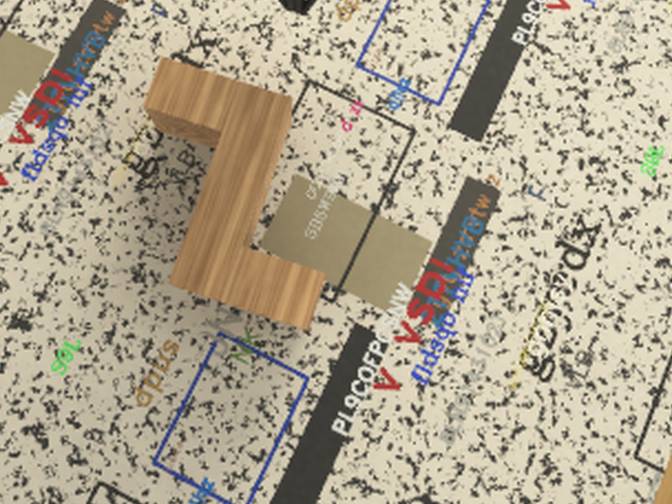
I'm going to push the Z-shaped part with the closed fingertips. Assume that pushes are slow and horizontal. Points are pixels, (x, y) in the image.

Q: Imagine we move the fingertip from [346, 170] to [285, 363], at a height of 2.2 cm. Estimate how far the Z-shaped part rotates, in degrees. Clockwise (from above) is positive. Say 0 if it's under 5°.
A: 28
